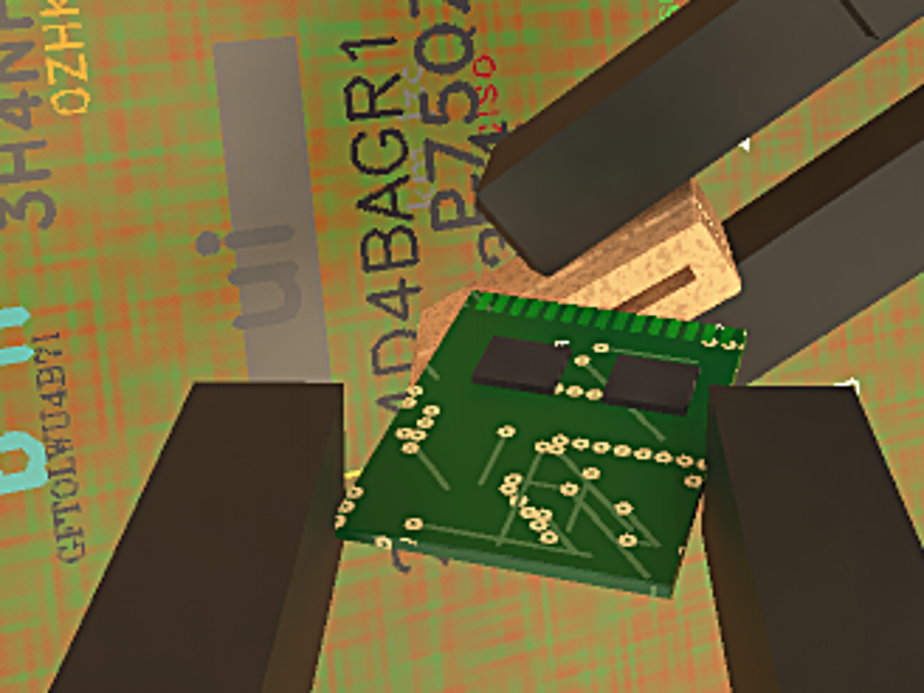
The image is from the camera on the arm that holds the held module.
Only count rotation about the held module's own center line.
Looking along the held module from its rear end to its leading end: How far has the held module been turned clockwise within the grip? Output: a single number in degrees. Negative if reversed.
-1
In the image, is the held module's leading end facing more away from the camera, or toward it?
away
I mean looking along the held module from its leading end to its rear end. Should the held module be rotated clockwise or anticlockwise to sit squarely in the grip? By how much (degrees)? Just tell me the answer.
1 degree anticlockwise
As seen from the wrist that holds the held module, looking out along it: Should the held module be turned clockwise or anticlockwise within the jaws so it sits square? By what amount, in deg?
1 degree clockwise
